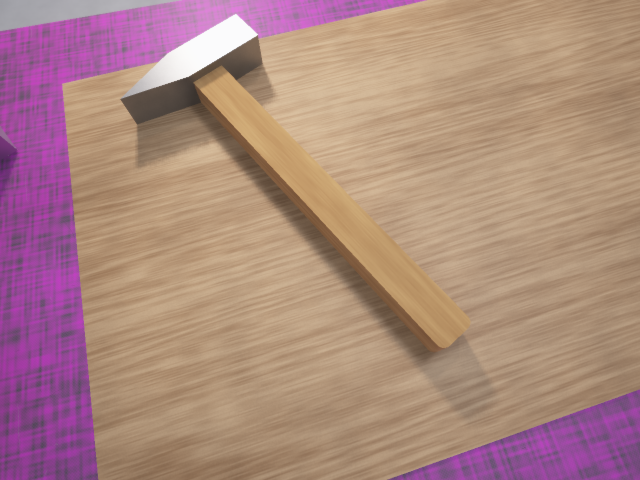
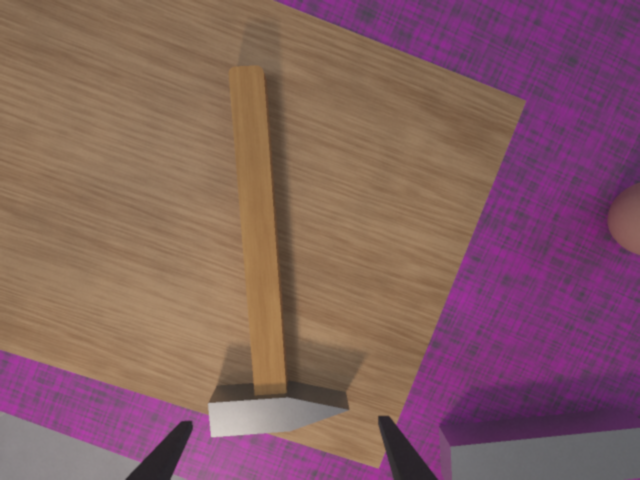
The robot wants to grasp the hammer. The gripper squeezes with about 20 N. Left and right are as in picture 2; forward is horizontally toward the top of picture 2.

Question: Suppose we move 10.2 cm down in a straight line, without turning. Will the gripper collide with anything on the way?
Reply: No.
